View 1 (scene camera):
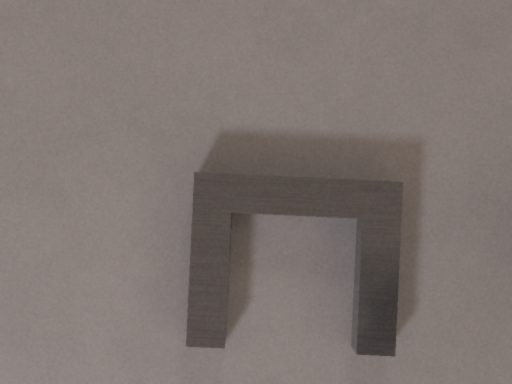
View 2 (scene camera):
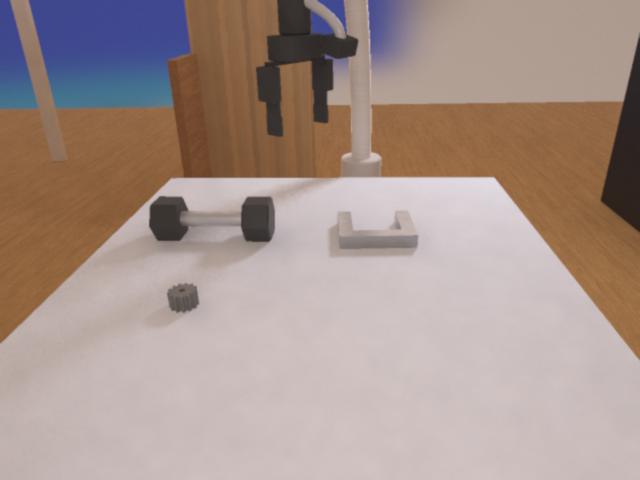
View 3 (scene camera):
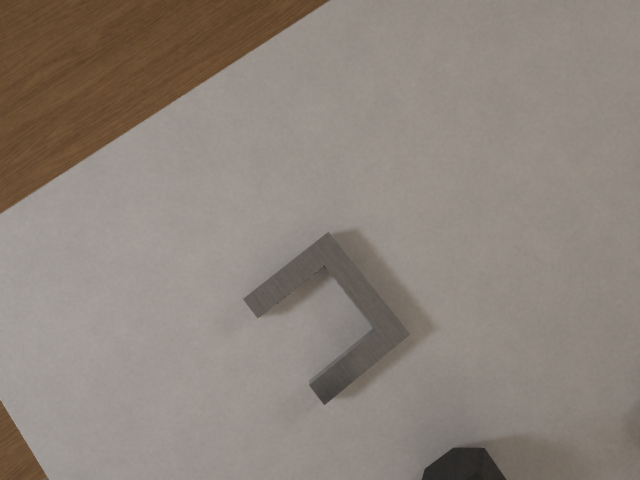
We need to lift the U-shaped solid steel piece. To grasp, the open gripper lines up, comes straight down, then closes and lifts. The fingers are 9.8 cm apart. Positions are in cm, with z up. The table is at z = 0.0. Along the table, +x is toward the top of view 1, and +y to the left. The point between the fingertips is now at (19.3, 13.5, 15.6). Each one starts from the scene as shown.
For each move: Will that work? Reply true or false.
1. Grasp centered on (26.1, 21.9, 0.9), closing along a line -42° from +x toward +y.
false
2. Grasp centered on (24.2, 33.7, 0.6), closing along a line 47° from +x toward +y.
false
